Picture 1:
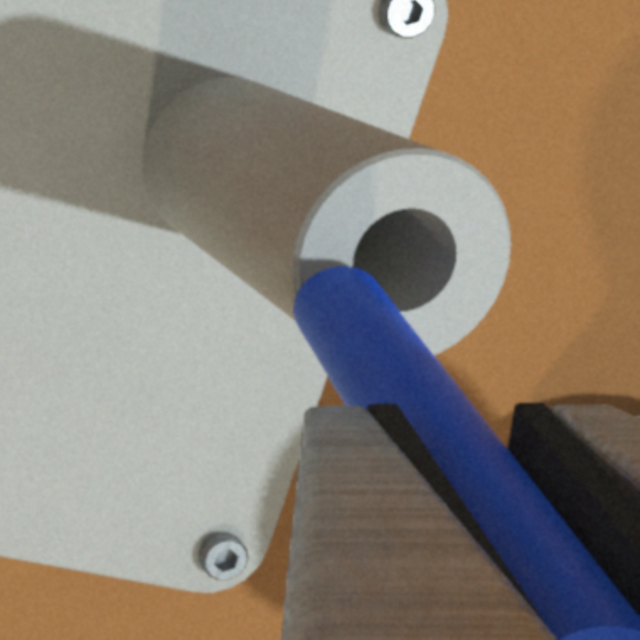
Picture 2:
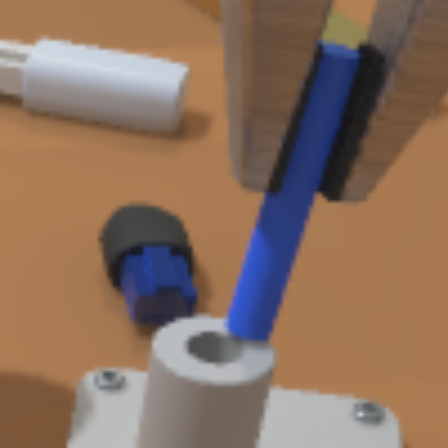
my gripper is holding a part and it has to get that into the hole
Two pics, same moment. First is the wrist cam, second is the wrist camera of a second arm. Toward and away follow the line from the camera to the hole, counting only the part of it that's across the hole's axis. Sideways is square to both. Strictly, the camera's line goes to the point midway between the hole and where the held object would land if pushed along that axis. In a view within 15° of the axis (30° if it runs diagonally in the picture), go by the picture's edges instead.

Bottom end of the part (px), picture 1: (337, 306)
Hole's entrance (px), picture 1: (404, 260)
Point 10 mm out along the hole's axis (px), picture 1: (477, 301)
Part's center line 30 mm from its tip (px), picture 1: (501, 543)
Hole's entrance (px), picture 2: (214, 348)
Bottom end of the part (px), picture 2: (247, 330)
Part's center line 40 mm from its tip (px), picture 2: (333, 56)
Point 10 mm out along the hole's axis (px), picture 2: (226, 287)
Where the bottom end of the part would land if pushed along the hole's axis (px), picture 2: (246, 335)
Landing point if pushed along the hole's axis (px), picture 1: (333, 302)
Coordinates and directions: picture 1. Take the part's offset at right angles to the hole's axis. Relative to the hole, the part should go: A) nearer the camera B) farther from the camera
B
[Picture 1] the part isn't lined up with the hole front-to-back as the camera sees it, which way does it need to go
back, away from the camera
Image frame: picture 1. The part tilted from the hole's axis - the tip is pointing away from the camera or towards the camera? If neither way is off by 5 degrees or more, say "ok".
ok
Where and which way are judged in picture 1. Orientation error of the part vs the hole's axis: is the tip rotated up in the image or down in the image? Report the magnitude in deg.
Up, 11 degrees
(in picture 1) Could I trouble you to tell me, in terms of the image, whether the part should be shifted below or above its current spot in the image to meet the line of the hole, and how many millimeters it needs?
Above, 6 mm
